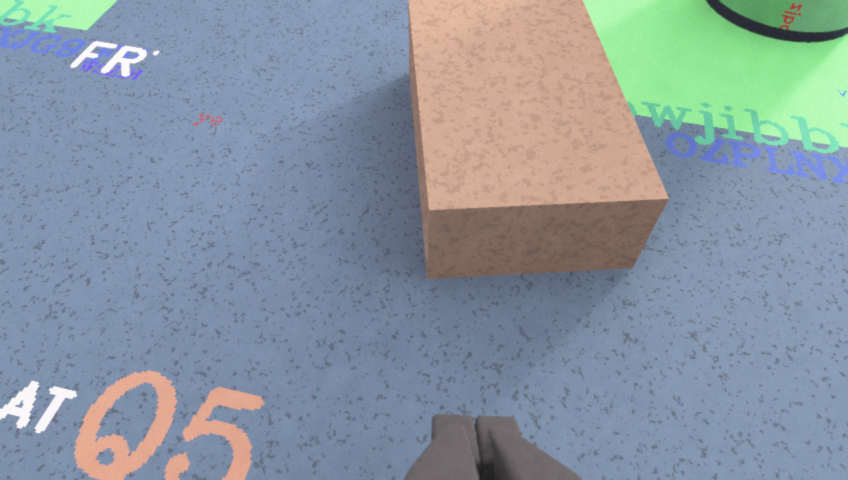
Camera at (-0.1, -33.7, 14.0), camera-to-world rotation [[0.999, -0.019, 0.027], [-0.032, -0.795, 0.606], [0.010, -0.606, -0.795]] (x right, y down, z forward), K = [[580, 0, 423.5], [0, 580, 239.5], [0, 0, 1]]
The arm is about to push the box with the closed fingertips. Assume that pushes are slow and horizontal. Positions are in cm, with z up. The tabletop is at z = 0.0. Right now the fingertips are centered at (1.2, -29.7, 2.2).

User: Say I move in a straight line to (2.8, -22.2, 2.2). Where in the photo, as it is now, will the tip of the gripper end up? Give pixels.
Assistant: (509, 170)

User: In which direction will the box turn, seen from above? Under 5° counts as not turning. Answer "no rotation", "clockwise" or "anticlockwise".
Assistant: no rotation

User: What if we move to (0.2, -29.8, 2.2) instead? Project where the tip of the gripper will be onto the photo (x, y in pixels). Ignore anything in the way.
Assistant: (423, 441)

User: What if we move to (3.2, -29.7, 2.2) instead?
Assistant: (572, 434)

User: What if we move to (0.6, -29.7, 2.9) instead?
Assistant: (446, 425)

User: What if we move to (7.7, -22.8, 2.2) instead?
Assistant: (685, 183)
